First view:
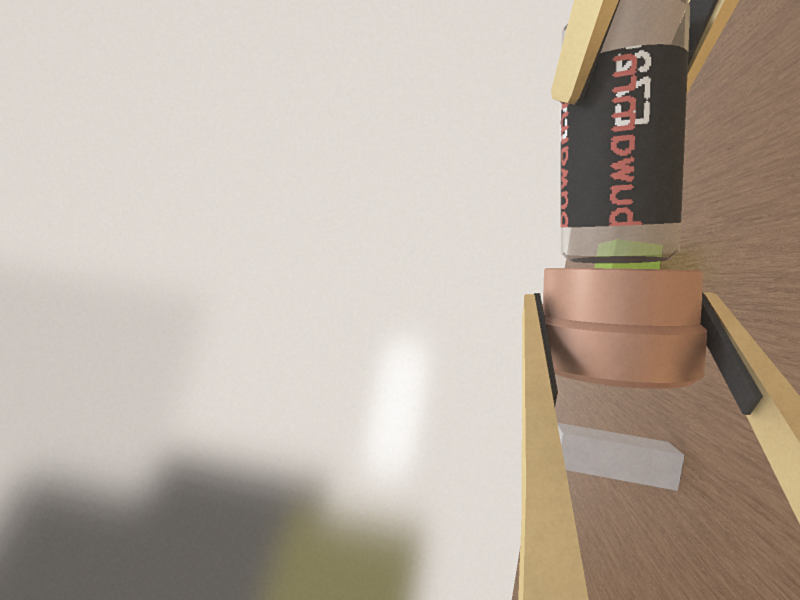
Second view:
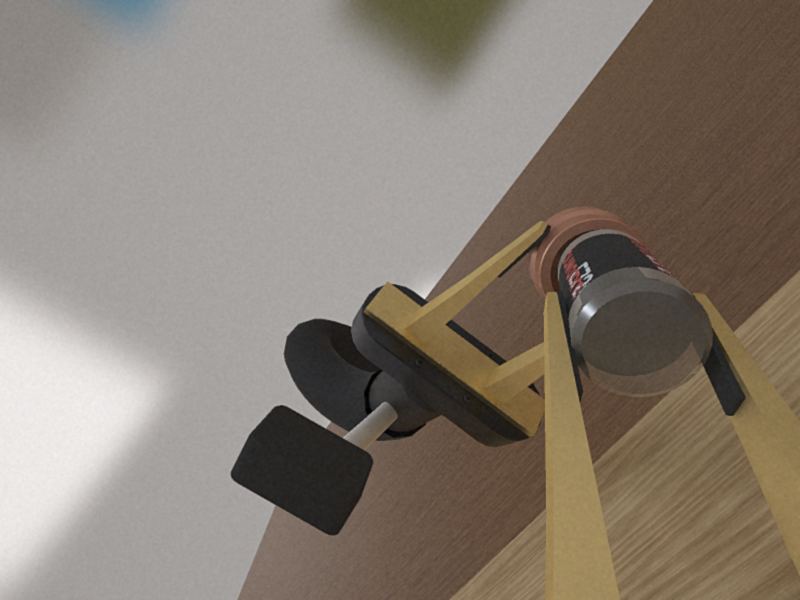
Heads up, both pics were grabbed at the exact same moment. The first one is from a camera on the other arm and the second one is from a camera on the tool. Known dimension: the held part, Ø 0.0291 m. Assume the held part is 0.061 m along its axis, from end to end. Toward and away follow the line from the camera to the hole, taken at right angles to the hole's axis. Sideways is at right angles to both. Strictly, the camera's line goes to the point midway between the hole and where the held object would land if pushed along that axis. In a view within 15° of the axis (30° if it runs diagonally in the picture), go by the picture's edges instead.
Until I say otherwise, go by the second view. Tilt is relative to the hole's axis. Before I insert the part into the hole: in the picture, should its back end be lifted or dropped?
Lifted

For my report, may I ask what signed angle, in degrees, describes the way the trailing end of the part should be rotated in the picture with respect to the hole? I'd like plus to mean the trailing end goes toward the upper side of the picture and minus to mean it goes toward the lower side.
+3°

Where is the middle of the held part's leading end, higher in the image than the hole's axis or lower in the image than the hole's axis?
Higher

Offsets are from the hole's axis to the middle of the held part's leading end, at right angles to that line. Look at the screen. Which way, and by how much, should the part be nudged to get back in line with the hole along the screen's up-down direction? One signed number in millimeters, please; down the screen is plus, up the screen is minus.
+1.7 mm

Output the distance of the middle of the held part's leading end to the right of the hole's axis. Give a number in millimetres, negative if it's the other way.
1.4

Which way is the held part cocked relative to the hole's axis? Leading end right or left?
Right
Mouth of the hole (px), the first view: [618, 269]
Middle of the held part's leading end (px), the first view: [617, 259]
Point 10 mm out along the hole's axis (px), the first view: [620, 231]
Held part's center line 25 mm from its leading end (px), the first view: [619, 164]
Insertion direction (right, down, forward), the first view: [-0.02, 1.00, 0.06]
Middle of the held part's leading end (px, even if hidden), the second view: [601, 269]
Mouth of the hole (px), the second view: [594, 272]
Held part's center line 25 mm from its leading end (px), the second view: [613, 292]
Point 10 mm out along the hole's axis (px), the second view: [602, 279]
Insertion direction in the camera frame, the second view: [0.14, -0.29, 0.95]
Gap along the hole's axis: 2.7 mm
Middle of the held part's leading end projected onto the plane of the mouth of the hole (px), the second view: [599, 268]
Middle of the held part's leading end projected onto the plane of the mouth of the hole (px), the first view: [616, 269]
